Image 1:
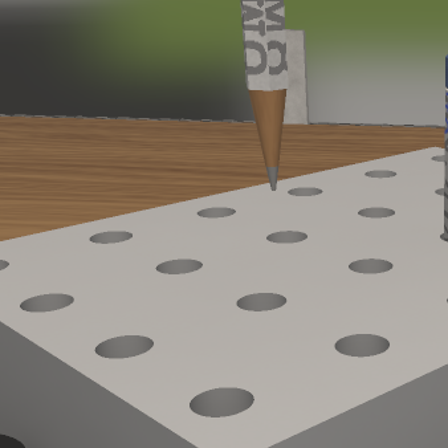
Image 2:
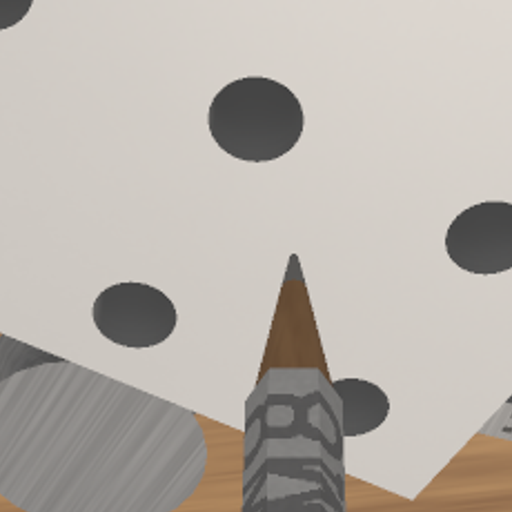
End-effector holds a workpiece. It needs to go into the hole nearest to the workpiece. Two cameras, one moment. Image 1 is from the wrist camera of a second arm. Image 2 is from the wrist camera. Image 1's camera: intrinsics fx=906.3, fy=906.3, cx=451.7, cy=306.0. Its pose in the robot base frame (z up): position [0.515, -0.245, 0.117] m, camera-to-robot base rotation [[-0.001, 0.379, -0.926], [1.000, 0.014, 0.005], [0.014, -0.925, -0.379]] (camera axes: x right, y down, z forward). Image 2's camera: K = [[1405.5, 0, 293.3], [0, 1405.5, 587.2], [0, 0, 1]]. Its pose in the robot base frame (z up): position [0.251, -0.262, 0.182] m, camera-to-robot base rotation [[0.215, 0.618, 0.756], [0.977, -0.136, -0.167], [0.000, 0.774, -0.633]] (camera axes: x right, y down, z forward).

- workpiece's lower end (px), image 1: (273, 190)
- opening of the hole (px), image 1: (261, 301)
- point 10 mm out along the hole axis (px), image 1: (258, 257)
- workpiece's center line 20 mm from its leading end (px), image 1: (267, 90)
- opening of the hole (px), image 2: (255, 120)
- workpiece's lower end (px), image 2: (293, 257)
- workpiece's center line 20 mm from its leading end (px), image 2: (293, 395)
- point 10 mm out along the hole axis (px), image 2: (254, 173)
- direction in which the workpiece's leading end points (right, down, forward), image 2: [0.00, -0.77, 0.63]
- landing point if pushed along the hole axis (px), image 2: (293, 117)
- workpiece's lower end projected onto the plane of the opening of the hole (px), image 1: (280, 303)
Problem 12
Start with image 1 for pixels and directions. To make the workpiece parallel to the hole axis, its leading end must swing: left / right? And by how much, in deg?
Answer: 0°
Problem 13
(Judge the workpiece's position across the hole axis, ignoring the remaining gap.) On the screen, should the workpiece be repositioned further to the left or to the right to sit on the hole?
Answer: It should be repositioned further to the left.
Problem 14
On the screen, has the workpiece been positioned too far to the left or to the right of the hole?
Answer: It has been positioned too far to the right.
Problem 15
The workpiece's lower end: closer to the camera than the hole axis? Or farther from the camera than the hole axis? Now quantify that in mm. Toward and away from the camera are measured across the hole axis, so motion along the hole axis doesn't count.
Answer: 1.4 mm closer
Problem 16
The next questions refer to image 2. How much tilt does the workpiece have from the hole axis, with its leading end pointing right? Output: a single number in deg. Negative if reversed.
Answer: 0
